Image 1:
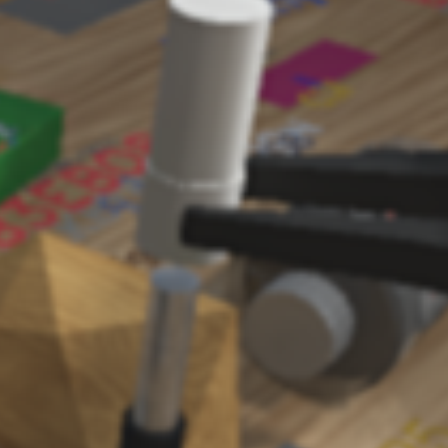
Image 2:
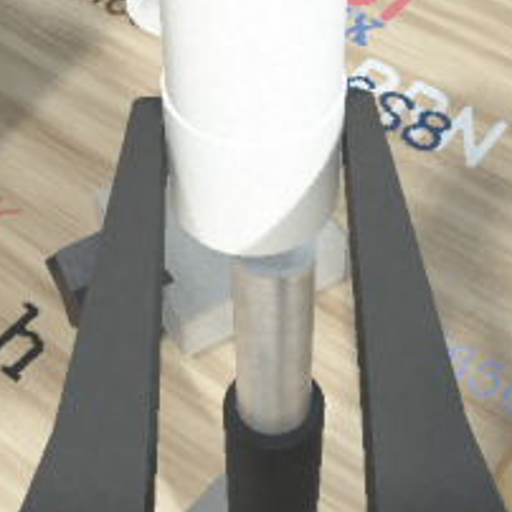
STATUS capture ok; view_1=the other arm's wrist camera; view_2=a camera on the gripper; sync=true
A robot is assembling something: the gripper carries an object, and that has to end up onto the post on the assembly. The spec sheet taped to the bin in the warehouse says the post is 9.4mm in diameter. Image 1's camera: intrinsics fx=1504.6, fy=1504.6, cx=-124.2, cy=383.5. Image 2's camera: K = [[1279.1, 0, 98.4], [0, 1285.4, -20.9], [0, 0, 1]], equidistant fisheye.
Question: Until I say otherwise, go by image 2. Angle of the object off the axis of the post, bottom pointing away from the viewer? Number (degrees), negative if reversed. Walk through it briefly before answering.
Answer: If it were straight, the object would be seen about 41° from end-on
It's seen about 40° from end-on
Its top leans 41 - 40 = 1° toward the viewer, so its bottom points away from the viewer
Answer: +1
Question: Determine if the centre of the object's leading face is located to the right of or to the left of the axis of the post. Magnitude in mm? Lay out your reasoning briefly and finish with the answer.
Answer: Bottom at (253, 190), post at (273, 243)
Gap along the axis ≈ 8.9 mm
Pushed straight on, it lands at (255, 244)
Its miss has a component of 18.3 px to the left
Scale that way ≈ 9.3 px/mm
Offset = 18.3 / 9.3 = 2.0 mm
Answer: 2.0 mm left
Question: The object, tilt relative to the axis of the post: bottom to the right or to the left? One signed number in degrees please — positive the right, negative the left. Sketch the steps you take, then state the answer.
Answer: Bottom at (253, 190)
20 mm back along its center line: (253, 47)
If it were straight, that would be at (249, 45)
The difference has a component of 4.1 px to the right
At about 10.91 px/mm, that's 4.1 / 10.91 = 0.4 mm
Its top leans asin(0.4 / 20) = 1° that way, so its bottom points to the left
Answer: -1
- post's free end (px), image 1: (174, 279)
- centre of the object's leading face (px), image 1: (181, 243)
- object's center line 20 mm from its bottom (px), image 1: (197, 144)
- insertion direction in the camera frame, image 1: [-0.01, 0.81, 0.58]
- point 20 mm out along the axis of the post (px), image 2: (271, 113)
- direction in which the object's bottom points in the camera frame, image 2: [0.09, 0.76, 0.64]
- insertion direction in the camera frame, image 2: [0.10, 0.77, 0.63]
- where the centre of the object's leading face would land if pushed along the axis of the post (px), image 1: (175, 284)
